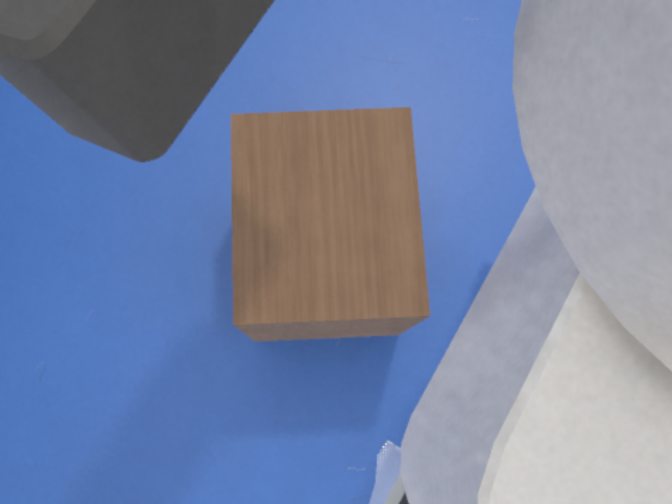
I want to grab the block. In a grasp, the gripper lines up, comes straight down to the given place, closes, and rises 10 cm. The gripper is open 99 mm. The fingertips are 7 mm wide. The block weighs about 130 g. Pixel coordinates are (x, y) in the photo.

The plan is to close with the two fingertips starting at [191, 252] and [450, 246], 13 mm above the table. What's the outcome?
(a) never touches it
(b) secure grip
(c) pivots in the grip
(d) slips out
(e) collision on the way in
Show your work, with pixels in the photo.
Way in: clear.
The fingers overlap it by 44 mm from their tips.
Width at the pads: 56 mm
Once gripped, the pads press on it head-on.
Weight: about 130 g
Center of mass: [324, 237], 0 mm horizontally from the middle of where it's gripped
The pads can hold that.
Answer: b
